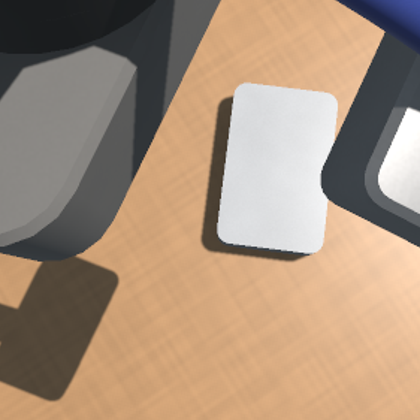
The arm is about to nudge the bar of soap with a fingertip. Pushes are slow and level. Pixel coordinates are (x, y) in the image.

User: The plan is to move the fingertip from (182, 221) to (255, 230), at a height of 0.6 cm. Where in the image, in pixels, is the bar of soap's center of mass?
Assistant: (276, 170)

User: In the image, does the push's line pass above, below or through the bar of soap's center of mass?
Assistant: Below it

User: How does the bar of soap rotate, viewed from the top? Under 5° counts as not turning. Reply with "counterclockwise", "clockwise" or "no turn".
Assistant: counterclockwise
